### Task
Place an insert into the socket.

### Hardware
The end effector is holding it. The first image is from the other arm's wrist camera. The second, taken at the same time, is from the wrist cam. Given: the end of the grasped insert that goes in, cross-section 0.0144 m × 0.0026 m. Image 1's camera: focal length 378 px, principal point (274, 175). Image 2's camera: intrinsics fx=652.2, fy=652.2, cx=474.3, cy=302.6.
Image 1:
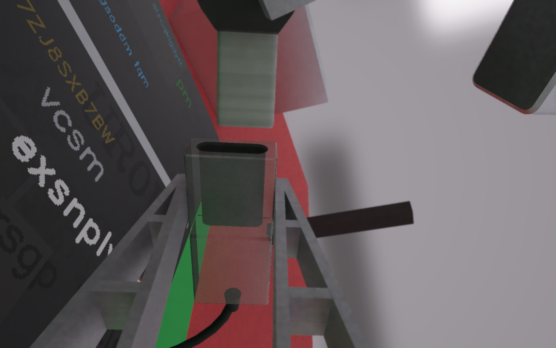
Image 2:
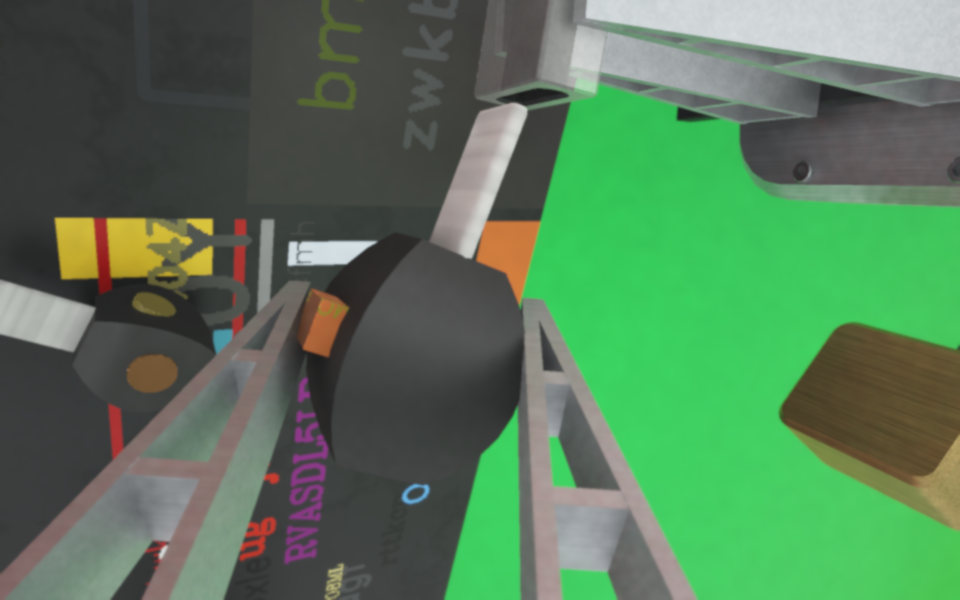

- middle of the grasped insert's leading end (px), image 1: (245, 126)
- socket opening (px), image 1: (232, 147)
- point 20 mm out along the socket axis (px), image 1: (232, 64)
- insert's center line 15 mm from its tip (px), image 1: (246, 64)
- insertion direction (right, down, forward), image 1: [-0.05, 0.87, 0.49]
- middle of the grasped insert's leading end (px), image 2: (502, 111)
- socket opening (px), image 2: (530, 97)
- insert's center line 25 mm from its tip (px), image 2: (441, 269)
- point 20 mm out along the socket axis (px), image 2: (509, 226)
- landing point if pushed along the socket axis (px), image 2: (506, 87)
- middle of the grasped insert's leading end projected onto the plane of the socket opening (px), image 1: (245, 138)

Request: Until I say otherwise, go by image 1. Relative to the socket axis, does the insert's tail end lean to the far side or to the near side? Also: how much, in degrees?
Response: 13.2° to the far side

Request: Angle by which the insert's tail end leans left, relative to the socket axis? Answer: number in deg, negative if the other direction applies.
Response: -0.9

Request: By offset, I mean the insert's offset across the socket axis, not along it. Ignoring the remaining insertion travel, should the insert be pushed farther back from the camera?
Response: No.

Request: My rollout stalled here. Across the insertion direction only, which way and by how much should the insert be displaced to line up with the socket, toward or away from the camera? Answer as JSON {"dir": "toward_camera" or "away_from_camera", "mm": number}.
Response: {"dir": "toward_camera", "mm": 5.4}

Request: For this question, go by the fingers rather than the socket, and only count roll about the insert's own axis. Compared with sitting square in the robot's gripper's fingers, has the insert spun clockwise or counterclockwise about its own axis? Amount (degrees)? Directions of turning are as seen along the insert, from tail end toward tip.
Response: 23.1° clockwise

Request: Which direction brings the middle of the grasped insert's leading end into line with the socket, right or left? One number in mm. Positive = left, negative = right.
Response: 3.2

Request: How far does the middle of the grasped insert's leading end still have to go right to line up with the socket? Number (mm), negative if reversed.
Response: -3.2

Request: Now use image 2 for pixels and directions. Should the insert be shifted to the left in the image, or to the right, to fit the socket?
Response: It should be shifted to the right.

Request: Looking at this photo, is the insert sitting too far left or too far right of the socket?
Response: It's sitting too far left.

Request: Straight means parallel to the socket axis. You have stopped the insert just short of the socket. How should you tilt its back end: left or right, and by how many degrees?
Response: Right, 11.9°

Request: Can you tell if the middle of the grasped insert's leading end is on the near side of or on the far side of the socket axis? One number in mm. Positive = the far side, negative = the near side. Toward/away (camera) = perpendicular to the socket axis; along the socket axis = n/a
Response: -4.9

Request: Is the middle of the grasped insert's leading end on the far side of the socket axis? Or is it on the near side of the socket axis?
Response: near side
